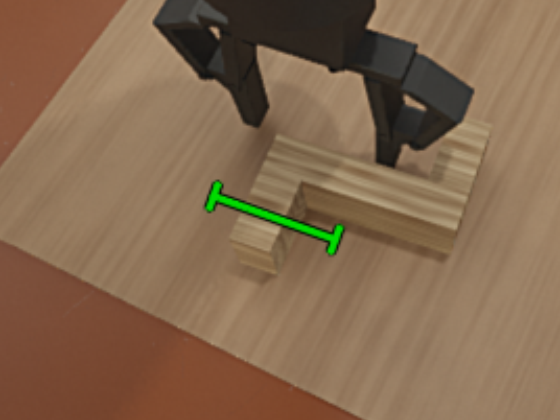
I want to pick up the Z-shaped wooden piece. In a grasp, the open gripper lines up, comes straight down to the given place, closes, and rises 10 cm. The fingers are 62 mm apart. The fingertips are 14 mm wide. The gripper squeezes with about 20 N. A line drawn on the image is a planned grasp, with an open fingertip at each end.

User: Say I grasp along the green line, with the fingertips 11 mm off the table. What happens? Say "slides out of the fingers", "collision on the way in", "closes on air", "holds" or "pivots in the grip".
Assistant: holds
